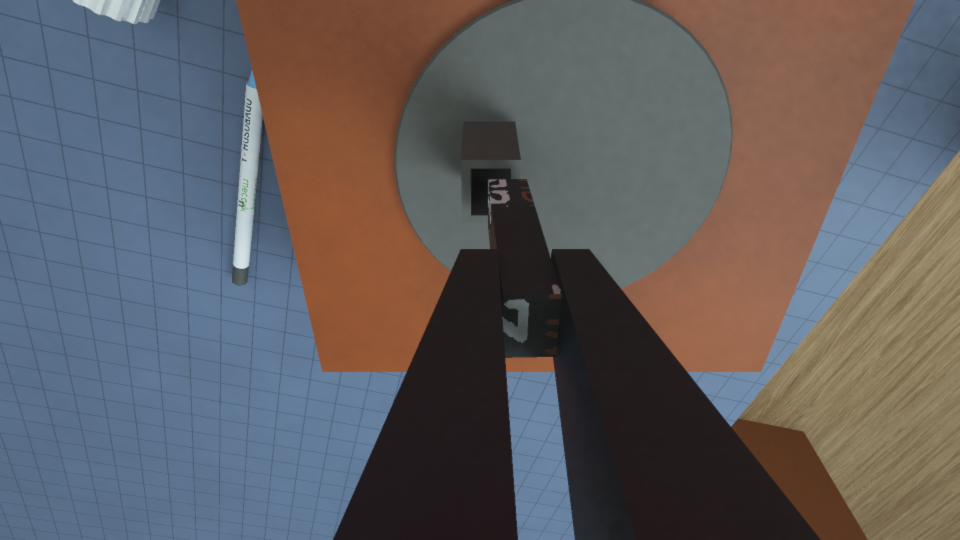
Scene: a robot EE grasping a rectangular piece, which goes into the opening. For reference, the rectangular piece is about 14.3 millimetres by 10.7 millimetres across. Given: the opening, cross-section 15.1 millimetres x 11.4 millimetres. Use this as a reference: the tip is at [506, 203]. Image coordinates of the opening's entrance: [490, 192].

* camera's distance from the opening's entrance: 16.0 cm
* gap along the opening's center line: 5 mm
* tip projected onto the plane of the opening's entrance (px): [506, 194]
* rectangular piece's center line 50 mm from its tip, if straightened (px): [516, 318]
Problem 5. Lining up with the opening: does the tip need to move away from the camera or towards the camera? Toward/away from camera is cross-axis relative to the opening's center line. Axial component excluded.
towards
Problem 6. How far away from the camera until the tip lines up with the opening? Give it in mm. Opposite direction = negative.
-1
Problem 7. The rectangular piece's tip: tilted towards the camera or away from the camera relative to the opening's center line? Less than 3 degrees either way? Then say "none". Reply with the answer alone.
away
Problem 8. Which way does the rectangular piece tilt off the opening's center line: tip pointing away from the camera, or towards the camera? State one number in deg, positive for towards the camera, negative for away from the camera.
-6
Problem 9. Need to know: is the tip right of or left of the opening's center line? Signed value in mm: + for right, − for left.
+5
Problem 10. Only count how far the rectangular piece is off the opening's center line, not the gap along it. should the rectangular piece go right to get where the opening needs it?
no
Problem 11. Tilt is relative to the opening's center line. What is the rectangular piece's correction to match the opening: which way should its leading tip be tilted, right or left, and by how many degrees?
Right, 2 degrees
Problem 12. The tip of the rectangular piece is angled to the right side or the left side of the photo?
It is angled to the left side.
